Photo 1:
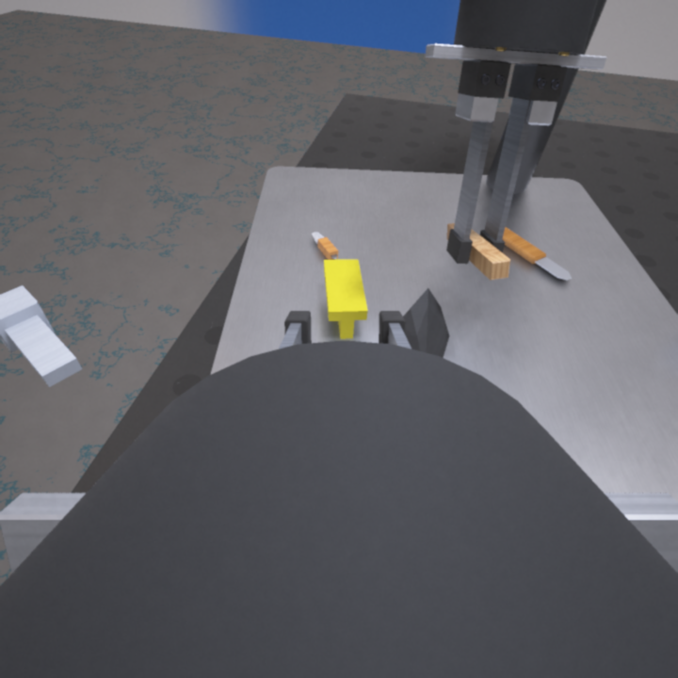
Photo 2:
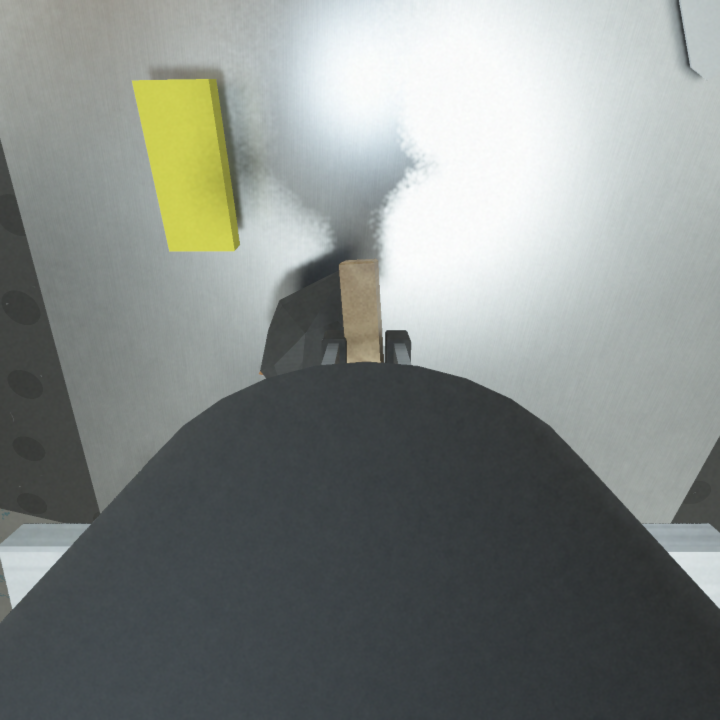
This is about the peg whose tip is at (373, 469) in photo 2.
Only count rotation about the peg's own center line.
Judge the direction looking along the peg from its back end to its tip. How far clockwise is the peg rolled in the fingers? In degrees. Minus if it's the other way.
8
